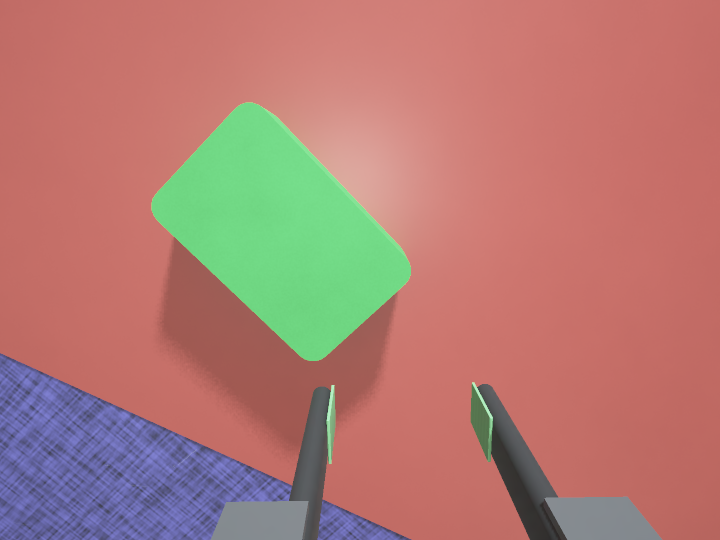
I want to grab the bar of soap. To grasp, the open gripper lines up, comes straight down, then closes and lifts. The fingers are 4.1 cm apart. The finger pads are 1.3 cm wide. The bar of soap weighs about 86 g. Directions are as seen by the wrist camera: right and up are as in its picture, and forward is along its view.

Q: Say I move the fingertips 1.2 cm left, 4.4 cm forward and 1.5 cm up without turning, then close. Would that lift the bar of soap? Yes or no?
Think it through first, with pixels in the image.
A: Open fingertips: [312, 334] and [414, 332]
Their height above the table: 1.0 cm
Way in: a finger hits the bar of soap at [306, 331].
Answer: No

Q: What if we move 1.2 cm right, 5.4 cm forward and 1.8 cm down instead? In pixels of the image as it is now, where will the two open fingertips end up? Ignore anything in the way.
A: [371, 408] and [467, 407]

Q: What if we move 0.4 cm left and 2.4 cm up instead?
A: [321, 324] and [457, 321]
